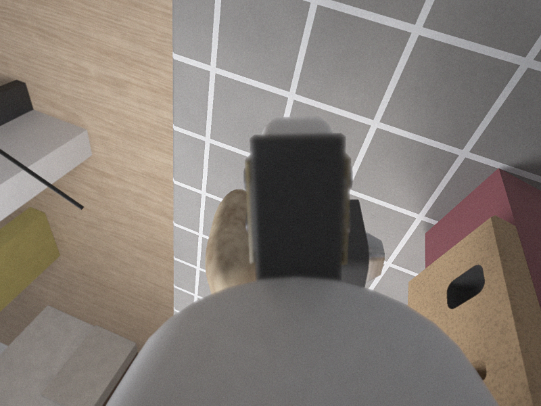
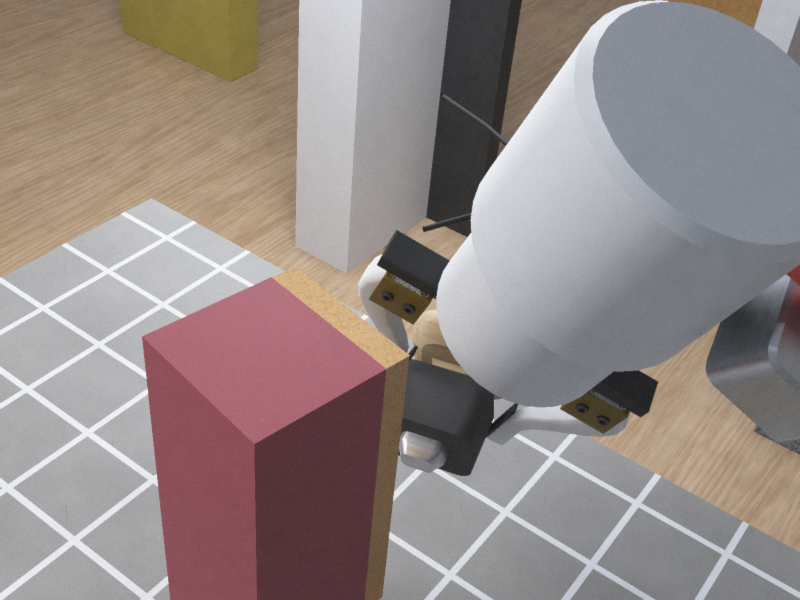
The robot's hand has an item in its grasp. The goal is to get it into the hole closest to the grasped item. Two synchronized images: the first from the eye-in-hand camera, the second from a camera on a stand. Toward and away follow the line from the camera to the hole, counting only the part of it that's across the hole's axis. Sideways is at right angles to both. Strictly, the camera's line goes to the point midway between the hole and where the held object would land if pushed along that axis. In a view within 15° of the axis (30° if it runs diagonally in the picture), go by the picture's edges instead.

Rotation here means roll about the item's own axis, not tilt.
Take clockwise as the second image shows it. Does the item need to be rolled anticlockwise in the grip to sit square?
no
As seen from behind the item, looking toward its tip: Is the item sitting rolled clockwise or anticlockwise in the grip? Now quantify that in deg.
25° clockwise
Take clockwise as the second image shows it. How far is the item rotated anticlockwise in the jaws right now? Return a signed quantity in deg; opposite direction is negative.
25
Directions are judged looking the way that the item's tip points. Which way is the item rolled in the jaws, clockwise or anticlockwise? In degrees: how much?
25° clockwise
